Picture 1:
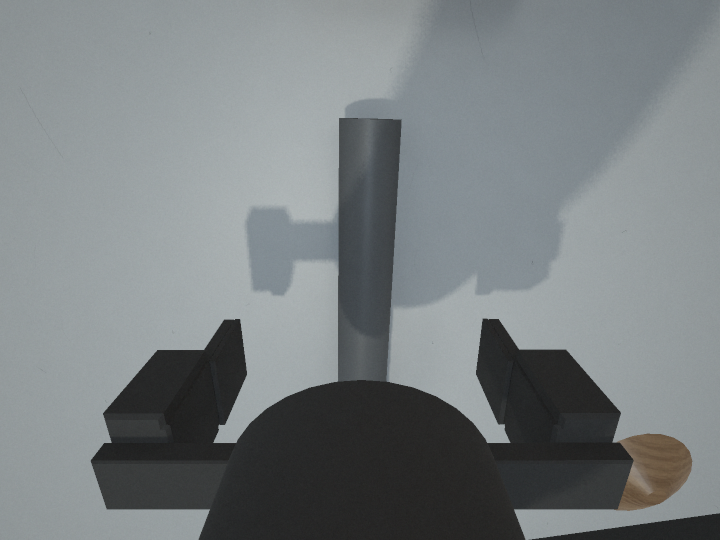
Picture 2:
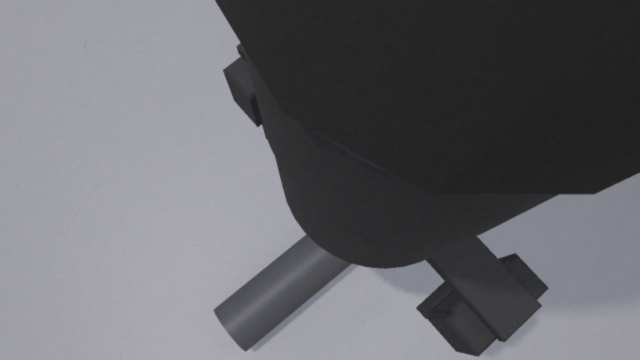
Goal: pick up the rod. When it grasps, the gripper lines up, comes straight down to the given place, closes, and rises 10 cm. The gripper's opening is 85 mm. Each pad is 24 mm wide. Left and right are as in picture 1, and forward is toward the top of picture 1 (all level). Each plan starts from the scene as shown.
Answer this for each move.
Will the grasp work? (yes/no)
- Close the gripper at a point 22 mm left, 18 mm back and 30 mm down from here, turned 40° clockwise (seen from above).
no
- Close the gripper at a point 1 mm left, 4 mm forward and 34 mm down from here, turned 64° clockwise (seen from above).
no
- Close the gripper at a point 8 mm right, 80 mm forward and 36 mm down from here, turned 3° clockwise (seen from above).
yes
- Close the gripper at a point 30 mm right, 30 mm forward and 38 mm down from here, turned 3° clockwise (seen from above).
yes
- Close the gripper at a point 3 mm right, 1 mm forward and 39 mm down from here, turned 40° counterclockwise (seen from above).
yes
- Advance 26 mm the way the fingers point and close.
no
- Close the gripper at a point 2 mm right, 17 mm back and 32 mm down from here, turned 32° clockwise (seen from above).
no
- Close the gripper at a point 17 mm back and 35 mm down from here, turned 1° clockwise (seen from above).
yes
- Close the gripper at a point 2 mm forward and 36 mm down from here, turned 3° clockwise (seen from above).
yes
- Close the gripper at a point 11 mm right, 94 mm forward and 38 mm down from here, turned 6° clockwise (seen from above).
no
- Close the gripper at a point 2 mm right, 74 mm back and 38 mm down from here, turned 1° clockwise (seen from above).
yes
